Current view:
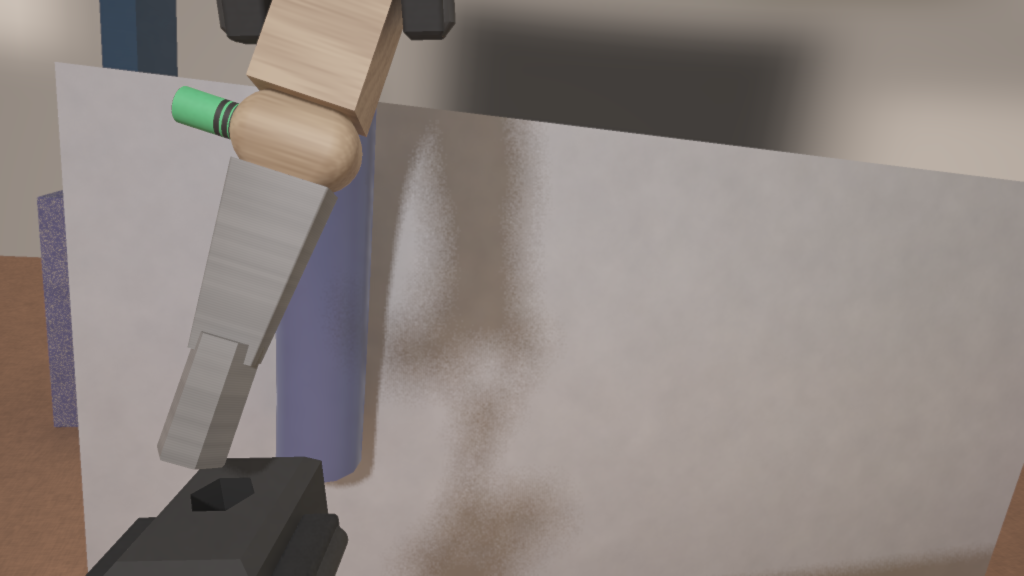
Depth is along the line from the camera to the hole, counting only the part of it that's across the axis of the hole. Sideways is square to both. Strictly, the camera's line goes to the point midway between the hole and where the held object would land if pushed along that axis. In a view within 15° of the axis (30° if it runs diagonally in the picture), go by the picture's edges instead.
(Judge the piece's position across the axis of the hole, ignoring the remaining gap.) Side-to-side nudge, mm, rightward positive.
3.6 mm

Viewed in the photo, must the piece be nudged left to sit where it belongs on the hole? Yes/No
No

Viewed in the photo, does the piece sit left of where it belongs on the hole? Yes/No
Yes

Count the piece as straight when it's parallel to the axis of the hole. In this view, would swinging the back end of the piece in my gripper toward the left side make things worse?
No

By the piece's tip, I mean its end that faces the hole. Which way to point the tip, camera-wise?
Away from the camera.

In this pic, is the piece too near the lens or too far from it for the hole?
Too near

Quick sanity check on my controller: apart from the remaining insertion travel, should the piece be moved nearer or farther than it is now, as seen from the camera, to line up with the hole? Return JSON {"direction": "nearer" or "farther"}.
{"direction": "farther"}

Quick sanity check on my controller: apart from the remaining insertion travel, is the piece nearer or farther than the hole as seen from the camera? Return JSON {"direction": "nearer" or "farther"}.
{"direction": "nearer"}
